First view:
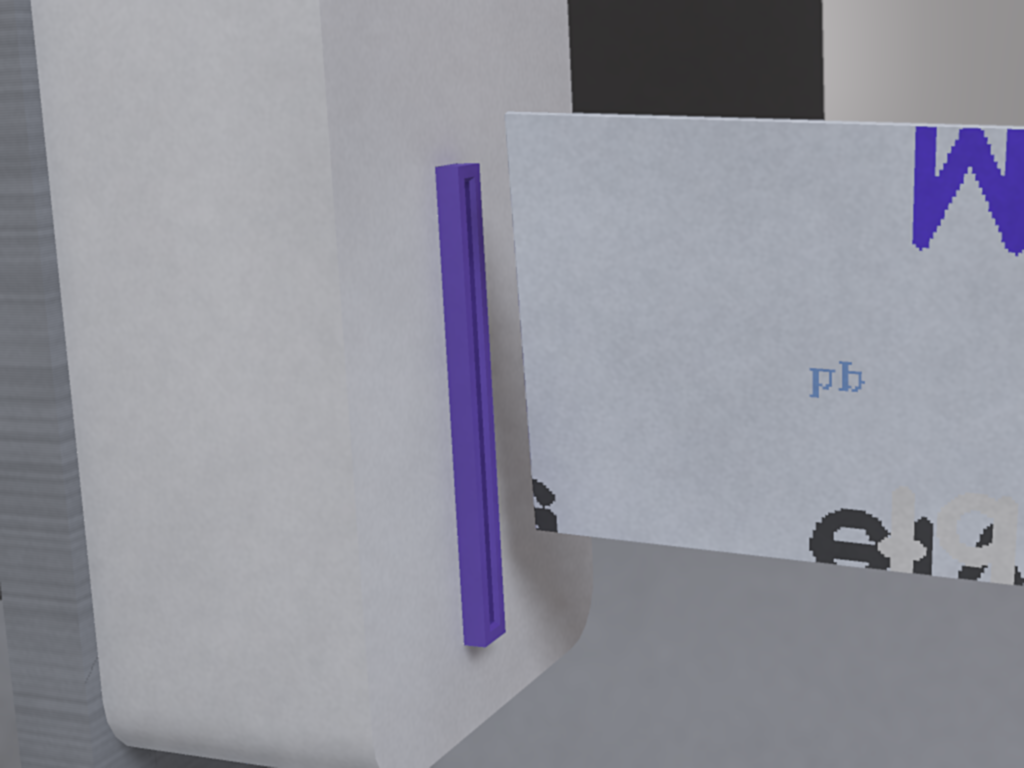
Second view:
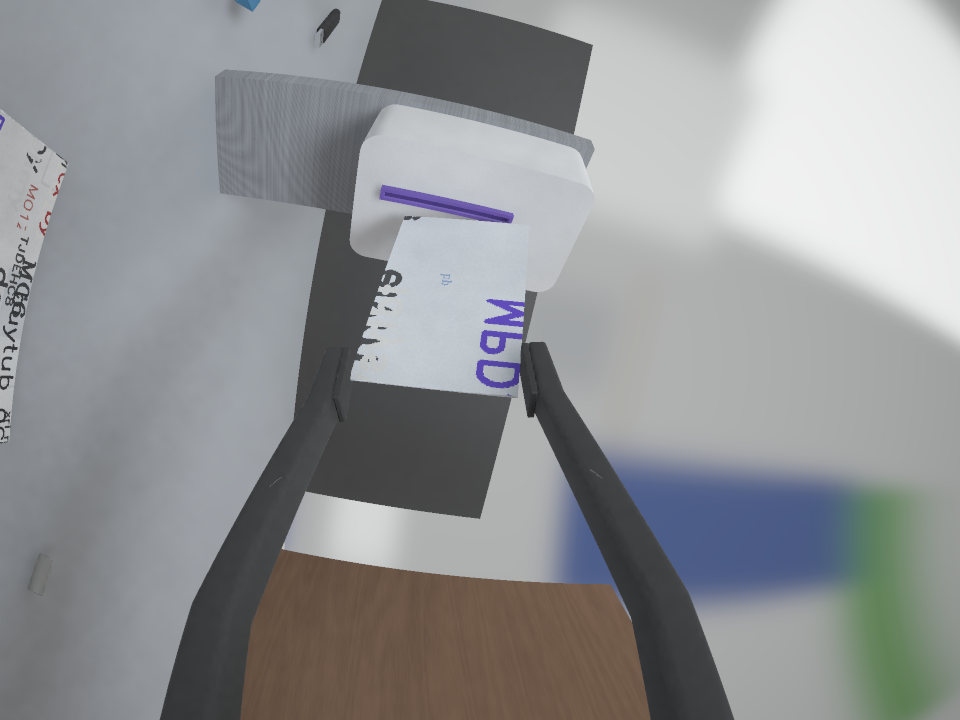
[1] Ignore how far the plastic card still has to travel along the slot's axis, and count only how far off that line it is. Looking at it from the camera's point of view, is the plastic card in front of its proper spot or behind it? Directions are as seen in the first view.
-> front
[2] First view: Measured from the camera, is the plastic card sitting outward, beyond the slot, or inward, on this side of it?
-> Inward
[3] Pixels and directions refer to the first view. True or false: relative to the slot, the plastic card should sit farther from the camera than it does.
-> True
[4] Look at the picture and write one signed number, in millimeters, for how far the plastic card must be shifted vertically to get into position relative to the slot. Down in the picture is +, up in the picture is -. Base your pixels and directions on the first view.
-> +9.4 mm
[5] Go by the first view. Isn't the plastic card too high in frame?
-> Yes
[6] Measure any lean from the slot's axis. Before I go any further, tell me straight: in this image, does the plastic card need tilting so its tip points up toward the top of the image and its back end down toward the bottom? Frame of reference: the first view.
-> No
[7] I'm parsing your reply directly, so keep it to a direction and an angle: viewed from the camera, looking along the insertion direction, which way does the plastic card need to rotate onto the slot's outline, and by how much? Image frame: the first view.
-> clockwise 13°
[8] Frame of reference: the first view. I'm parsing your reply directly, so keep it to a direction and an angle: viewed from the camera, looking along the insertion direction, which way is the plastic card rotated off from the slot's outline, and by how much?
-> counterclockwise 13°
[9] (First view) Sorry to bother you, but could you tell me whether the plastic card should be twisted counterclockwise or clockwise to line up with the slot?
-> Clockwise
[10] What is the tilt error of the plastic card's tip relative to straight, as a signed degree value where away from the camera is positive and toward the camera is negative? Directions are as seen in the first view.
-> -5°
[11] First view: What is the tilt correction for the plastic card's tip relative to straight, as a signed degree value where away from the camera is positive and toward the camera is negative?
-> +5°
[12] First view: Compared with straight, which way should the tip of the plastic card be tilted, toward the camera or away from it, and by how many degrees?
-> Away from the camera, 5°
